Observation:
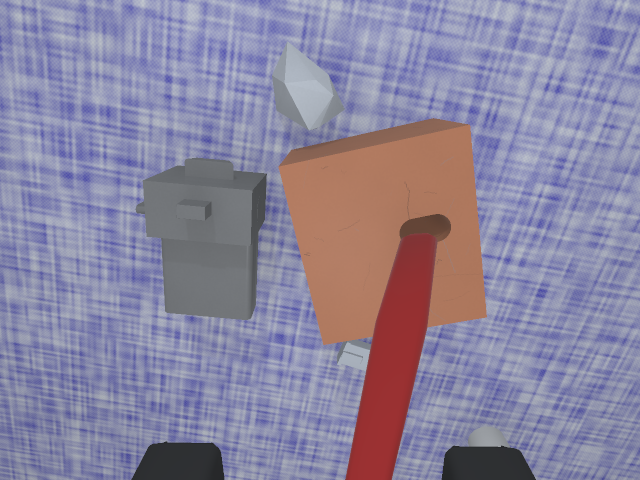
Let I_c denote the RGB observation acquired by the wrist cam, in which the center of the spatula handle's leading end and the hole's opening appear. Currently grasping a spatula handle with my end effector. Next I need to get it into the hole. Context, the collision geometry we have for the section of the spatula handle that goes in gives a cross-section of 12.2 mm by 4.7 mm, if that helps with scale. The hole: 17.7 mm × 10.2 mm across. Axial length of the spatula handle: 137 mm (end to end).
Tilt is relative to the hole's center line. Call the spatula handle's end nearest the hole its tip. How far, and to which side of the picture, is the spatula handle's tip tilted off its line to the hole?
17° to the right

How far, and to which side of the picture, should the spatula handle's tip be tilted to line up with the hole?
17° to the left

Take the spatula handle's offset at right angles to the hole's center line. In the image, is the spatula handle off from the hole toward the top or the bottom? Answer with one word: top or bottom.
bottom

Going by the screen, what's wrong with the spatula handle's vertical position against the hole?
It's low

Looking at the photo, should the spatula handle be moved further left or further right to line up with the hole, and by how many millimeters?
Further right, 2 mm

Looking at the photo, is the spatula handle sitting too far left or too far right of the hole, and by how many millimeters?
Too far left, 2 mm

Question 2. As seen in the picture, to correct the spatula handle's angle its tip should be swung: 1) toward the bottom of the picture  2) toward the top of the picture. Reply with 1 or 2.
1

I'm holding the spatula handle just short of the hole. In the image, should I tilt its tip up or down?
Down
